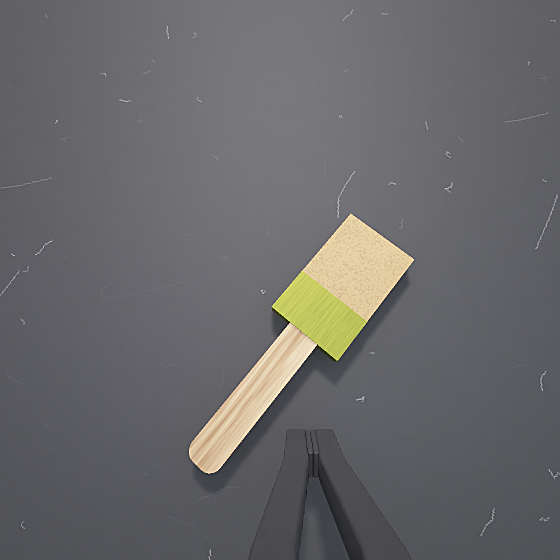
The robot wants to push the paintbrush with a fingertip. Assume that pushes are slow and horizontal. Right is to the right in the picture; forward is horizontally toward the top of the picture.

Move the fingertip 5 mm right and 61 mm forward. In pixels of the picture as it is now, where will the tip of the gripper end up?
(317, 318)

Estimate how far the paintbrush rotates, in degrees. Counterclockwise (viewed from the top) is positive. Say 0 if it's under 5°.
0

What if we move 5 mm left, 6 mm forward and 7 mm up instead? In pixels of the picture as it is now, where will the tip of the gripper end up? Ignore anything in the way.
(299, 429)

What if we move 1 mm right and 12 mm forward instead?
(312, 414)
